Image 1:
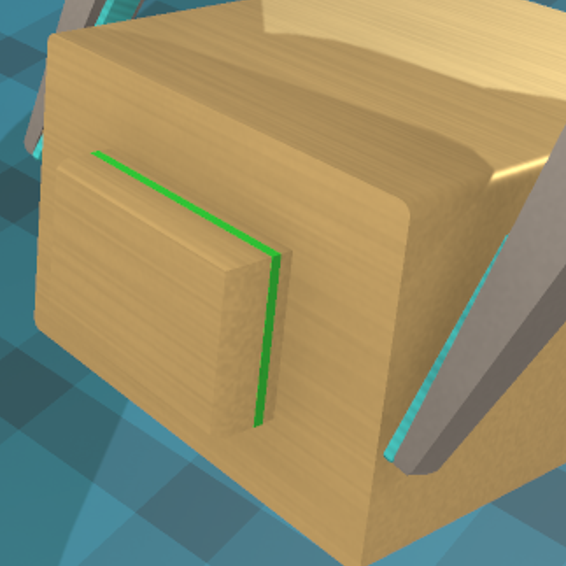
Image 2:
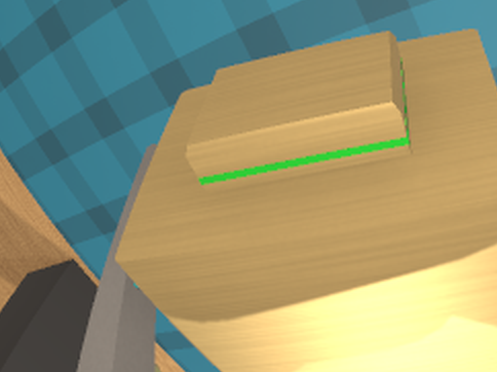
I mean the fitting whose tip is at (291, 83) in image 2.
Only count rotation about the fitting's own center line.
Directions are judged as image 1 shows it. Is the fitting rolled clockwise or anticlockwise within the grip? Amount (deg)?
anticlockwise, 8°
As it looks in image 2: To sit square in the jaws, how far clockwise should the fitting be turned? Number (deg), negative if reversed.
8
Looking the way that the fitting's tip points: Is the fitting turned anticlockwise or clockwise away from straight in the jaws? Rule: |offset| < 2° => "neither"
clockwise
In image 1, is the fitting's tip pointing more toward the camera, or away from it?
toward
